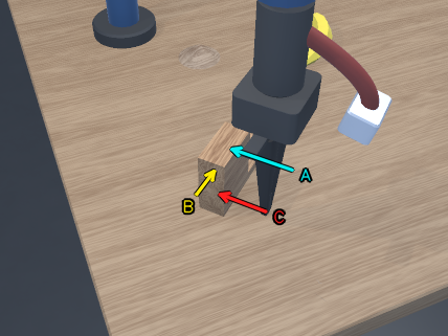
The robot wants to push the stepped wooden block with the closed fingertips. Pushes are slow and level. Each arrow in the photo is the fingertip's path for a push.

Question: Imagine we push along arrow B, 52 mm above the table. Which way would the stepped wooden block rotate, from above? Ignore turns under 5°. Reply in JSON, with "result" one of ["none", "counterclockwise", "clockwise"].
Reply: {"result": "none"}
